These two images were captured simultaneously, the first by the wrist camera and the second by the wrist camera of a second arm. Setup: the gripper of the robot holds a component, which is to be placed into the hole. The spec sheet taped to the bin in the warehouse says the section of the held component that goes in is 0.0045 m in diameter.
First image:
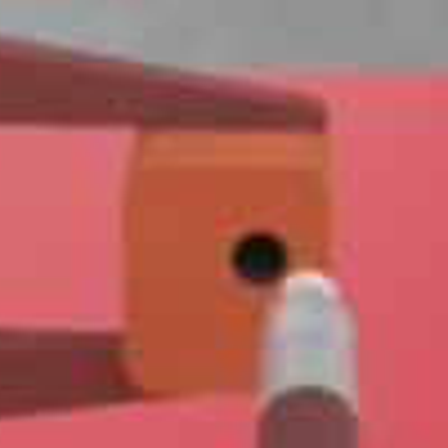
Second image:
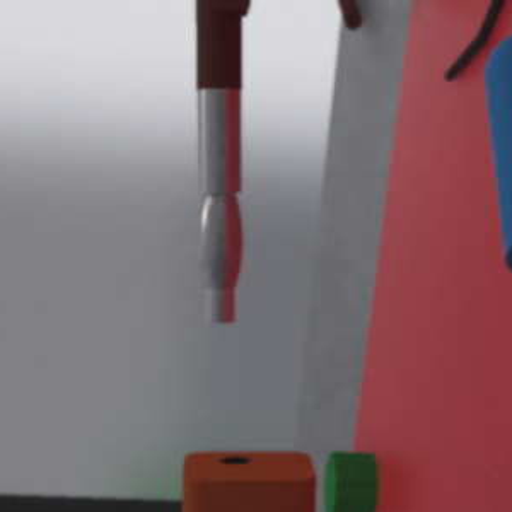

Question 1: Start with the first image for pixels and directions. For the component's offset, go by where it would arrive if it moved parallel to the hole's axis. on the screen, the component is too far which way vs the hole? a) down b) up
b
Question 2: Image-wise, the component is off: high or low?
High
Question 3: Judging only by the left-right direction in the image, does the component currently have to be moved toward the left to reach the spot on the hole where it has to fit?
Yes
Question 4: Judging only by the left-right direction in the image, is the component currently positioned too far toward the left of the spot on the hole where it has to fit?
No
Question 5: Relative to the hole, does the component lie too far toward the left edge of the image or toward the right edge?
It lies too far toward the right edge.
